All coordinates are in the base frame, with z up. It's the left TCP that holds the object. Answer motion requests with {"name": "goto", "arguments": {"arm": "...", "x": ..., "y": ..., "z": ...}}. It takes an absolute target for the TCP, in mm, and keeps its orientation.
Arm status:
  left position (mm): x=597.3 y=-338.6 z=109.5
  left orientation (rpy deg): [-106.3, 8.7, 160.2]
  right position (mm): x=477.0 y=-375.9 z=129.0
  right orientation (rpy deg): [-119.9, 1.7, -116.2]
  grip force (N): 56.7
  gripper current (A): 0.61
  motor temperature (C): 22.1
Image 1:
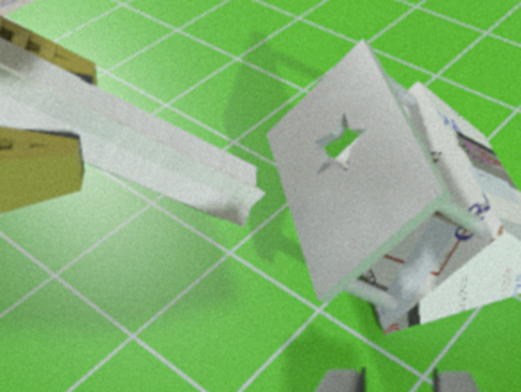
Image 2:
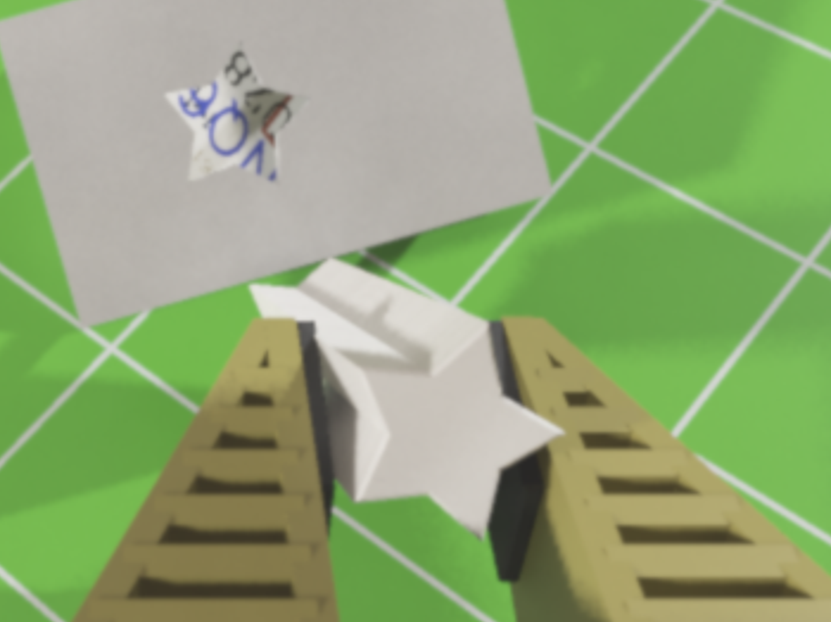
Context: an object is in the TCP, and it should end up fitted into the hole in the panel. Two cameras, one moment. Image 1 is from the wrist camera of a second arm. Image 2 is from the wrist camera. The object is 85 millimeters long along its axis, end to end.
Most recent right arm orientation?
[-119.9, 1.7, -116.2]

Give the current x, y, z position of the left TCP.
x=597.3 y=-338.6 z=109.5
